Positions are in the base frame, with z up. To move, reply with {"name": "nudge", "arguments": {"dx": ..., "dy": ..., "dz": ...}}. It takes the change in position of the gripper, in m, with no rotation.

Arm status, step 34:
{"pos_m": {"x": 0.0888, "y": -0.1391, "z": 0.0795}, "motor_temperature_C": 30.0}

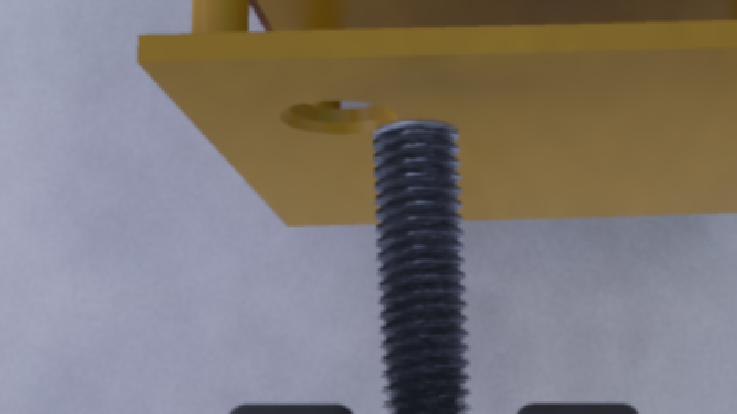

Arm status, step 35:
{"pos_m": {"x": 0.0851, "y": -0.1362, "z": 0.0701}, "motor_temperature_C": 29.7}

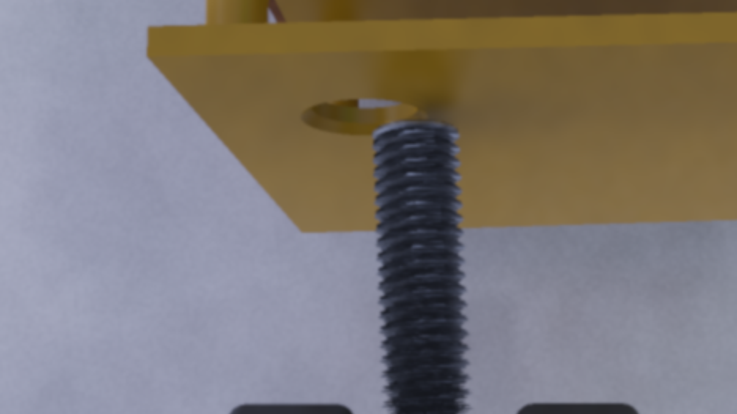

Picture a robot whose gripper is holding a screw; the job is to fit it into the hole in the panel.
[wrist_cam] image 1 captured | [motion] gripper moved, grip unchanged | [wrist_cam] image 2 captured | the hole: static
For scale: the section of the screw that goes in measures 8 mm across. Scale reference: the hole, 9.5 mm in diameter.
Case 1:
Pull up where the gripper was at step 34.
{"x": 0.0888, "y": -0.1391, "z": 0.0795}
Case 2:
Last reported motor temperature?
29.7 C
